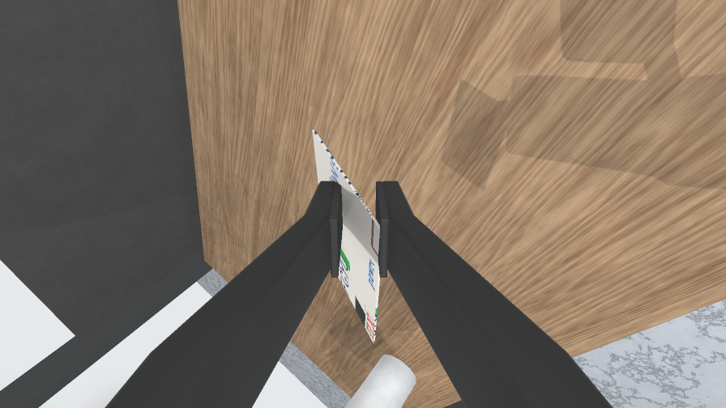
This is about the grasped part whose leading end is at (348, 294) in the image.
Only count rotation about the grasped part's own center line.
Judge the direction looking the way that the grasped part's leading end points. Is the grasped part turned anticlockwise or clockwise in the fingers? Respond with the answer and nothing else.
Anticlockwise
